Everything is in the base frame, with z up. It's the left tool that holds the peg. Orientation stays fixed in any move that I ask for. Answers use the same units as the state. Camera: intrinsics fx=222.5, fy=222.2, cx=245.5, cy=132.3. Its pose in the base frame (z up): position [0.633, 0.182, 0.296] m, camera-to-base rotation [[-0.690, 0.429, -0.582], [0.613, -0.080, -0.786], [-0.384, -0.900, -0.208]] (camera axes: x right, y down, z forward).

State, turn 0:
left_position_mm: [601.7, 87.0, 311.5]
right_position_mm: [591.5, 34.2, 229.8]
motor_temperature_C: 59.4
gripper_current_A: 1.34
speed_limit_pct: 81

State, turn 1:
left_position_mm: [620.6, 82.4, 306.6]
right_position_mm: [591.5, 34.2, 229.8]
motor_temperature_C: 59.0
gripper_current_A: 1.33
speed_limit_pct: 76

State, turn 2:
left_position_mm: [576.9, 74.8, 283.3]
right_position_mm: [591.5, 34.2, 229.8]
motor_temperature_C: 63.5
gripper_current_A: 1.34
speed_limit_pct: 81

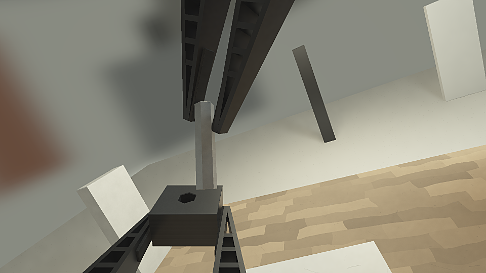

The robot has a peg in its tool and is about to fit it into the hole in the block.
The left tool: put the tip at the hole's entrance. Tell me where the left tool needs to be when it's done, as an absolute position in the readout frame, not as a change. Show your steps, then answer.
Now at [576.9, 74.8, 283.3]
Move by [-1.2, -40.5, -12.8]
x: 576.9 - 1.2 = 575.7
y: 74.8 - 40.5 = 34.3
z: 283.3 - 12.8 = 270.5
Final answer: [575.7, 34.3, 270.5]
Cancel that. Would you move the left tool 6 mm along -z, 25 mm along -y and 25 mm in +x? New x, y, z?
[601.9, 49.8, 277.3]
